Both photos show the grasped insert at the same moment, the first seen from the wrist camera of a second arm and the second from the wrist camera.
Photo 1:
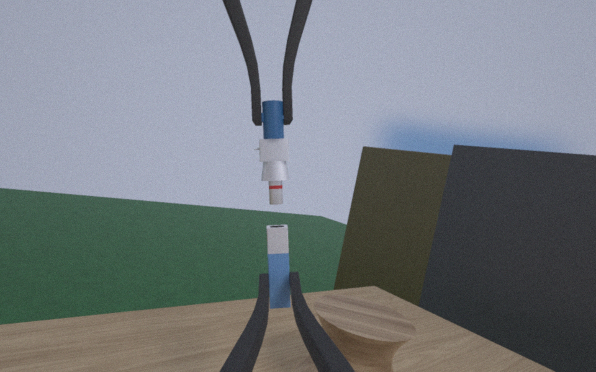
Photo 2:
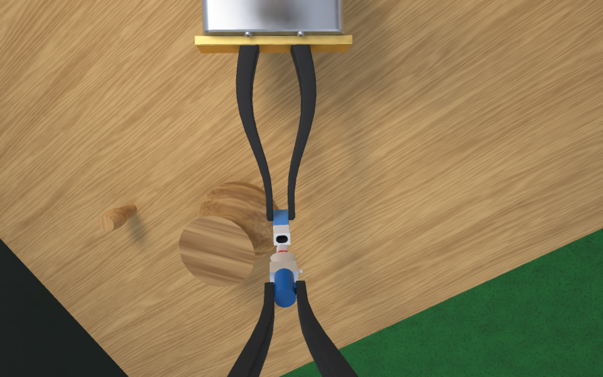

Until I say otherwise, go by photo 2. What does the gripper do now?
It's lined up and straight, so guide it straight in.
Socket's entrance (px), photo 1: (277, 226)
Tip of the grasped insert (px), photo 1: (276, 204)
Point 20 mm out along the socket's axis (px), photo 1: (275, 187)
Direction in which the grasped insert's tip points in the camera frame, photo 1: [0.03, 1.00, 0.07]
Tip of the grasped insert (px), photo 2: (282, 247)
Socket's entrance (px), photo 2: (281, 239)
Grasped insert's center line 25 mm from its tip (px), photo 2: (283, 269)
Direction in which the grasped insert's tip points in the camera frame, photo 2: [-0.08, -0.31, 0.95]
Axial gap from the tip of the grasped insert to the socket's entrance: 11.5 mm
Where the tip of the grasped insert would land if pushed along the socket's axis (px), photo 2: (281, 239)
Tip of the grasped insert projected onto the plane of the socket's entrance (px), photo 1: (277, 226)
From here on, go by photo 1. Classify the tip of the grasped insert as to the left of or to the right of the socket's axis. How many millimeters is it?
0.0 mm
